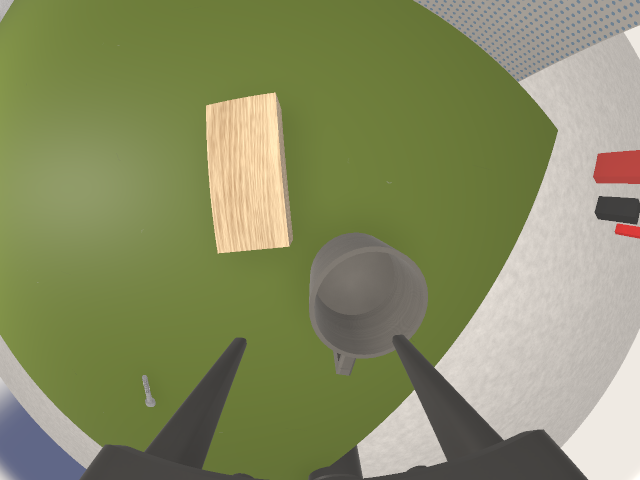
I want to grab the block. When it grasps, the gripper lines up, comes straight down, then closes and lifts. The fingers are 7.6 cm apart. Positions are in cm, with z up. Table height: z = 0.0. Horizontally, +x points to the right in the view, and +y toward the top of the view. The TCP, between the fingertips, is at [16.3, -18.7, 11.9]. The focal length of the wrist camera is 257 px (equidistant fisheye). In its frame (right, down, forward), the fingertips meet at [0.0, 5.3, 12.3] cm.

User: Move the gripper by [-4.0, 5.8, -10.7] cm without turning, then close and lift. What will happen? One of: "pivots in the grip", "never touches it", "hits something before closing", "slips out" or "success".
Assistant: hits something before closing

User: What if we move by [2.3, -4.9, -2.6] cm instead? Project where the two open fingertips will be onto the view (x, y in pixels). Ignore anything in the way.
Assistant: [296, 383] and [405, 376]

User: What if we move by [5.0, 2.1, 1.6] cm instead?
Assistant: [348, 321] and [493, 306]
